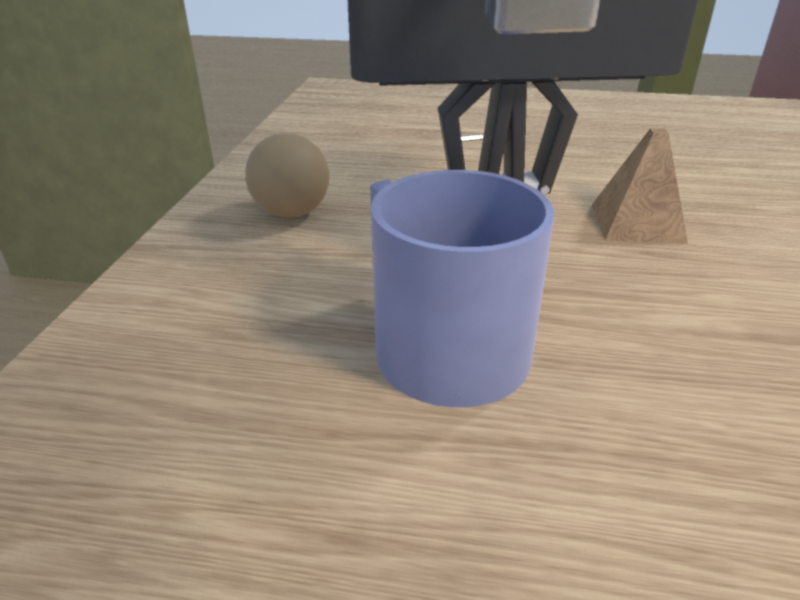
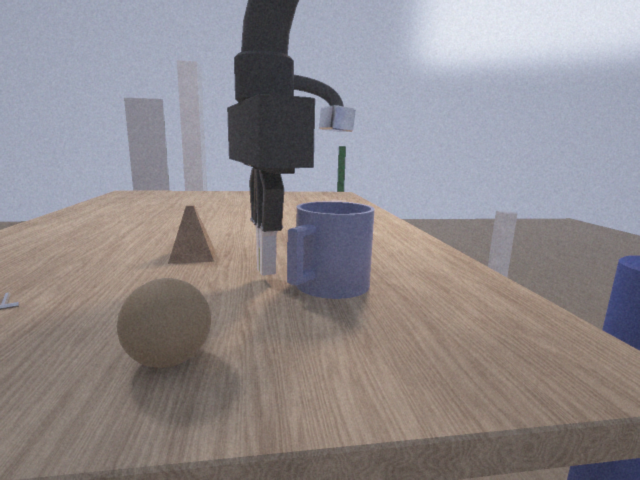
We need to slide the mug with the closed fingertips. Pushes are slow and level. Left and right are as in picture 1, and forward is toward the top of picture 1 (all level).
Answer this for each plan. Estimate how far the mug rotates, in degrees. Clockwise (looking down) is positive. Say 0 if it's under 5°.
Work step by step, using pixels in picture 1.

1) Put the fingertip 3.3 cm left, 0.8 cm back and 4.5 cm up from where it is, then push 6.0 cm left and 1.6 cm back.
Center of mass: (449, 290)
Path: (439, 204) to (328, 218)
Looking along the push, its line passes 5.4 cm right of the center of mass.
Pushing on the right turns it counterclockwise.
Answer: -28
